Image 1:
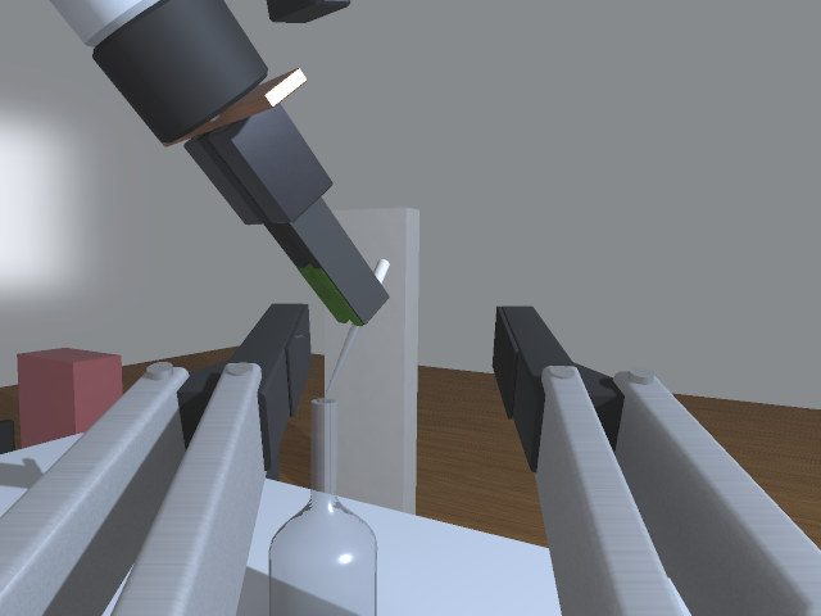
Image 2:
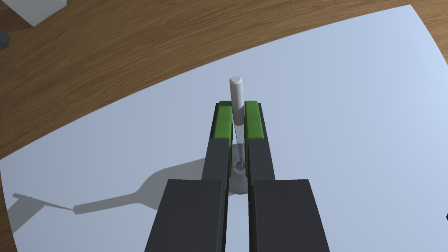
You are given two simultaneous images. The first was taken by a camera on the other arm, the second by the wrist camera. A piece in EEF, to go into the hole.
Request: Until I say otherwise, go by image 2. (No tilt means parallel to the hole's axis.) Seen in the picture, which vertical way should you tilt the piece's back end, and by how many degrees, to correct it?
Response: Down, 30°
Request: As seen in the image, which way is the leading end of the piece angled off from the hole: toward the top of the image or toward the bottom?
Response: bottom
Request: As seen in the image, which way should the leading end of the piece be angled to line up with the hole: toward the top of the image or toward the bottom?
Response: top
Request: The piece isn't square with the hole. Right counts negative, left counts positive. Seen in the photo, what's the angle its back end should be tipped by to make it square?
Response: -2°
